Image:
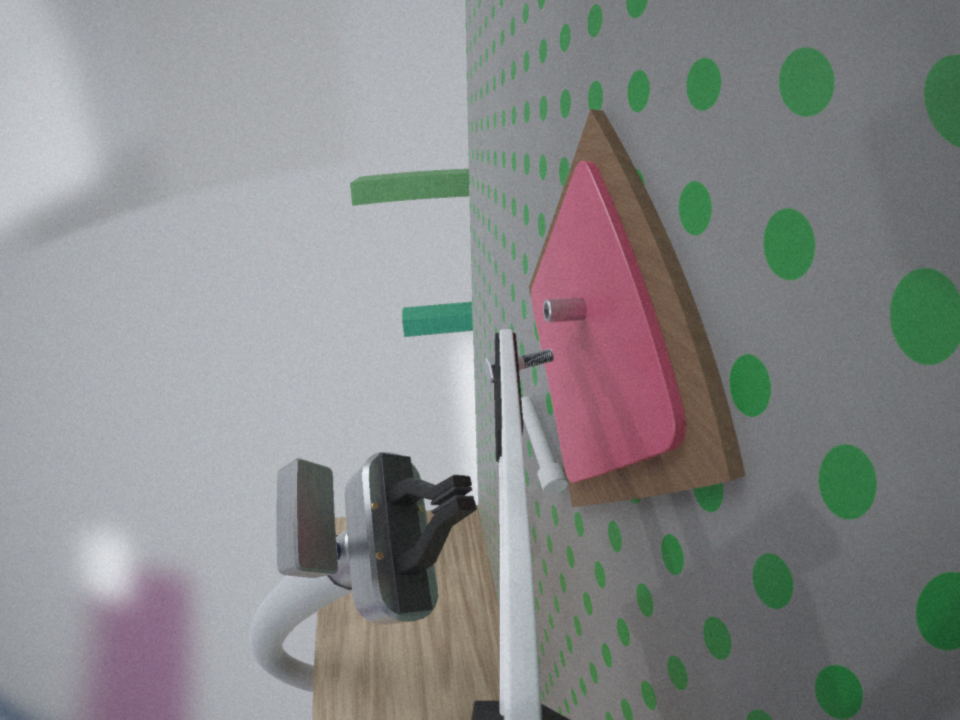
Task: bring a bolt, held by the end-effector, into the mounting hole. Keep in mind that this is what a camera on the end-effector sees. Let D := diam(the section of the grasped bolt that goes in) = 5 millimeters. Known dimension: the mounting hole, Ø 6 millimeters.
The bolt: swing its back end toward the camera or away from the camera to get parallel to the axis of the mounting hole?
away
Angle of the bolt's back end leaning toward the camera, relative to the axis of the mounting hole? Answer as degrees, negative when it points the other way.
5
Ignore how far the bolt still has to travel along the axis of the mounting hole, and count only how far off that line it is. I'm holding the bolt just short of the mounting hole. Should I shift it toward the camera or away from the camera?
I should shift it away from the camera.
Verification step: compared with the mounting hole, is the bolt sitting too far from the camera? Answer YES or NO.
NO
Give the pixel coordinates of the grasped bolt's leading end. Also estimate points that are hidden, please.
(551, 355)
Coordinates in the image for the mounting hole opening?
(546, 311)
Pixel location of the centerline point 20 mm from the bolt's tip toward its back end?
(498, 368)
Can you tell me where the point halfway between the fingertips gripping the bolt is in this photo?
(504, 353)
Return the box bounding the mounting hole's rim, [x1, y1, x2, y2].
[543, 303, 548, 319]
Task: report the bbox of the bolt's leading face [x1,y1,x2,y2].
[548, 348, 554, 361]
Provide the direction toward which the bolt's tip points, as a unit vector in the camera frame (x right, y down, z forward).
[0.95, -0.23, 0.21]
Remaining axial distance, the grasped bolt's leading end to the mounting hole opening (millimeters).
1.4 mm
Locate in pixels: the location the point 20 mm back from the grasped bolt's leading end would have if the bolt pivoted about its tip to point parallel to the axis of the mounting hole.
(495, 360)
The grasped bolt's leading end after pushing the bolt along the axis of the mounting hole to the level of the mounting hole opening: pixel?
(554, 354)
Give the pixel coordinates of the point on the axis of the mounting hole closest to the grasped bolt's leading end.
(542, 311)
